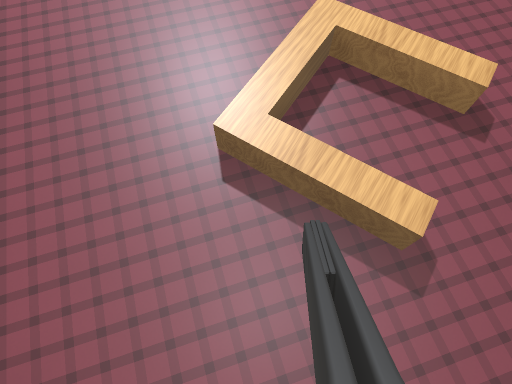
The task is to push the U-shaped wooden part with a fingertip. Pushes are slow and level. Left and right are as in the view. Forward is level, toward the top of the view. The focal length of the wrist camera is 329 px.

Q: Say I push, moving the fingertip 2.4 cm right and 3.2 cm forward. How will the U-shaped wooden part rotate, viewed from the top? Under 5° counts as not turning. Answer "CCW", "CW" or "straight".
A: CCW

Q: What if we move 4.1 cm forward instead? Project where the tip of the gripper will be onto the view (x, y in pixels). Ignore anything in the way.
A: [306, 146]

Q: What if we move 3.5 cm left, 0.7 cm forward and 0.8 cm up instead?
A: [224, 211]

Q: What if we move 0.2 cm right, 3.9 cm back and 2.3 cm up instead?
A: [345, 343]
